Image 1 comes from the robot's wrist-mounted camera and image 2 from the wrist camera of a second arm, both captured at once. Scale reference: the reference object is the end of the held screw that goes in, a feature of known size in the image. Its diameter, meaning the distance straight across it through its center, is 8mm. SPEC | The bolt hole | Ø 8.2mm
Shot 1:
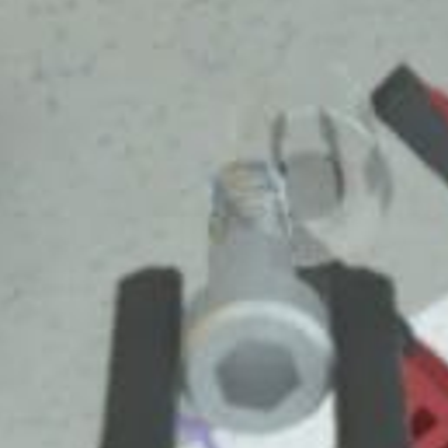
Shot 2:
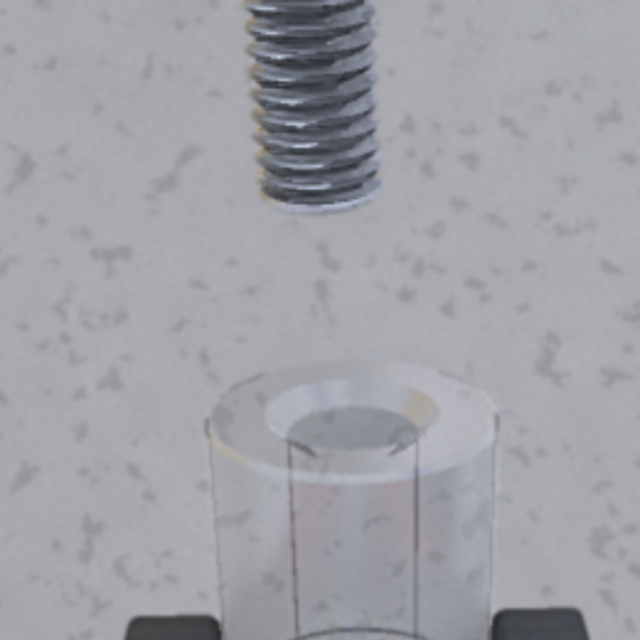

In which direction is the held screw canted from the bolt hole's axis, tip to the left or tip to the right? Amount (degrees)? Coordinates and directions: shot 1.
left, 1°

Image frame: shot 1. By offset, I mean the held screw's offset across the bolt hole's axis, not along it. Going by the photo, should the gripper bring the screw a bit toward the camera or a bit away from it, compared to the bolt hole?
A bit away from the camera, 4.5 mm.

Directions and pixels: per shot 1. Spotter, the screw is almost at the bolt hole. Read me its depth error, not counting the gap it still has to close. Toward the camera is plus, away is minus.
+4.5 mm

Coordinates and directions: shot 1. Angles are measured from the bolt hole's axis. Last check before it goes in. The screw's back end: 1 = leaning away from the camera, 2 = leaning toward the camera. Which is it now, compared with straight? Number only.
1

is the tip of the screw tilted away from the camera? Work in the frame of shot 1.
no
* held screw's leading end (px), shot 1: [247, 191]
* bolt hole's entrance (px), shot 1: [309, 190]
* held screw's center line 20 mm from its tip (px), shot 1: [252, 286]
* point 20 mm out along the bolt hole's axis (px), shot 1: [317, 263]
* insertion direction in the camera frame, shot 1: [0.00, -0.41, 0.91]
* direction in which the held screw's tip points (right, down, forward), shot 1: [-0.03, -0.47, 0.88]
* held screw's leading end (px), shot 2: [320, 194]
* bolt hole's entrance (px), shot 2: [352, 412]
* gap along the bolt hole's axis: 11.4 mm
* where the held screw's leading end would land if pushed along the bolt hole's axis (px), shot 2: [325, 365]
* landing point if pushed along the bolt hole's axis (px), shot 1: [247, 154]
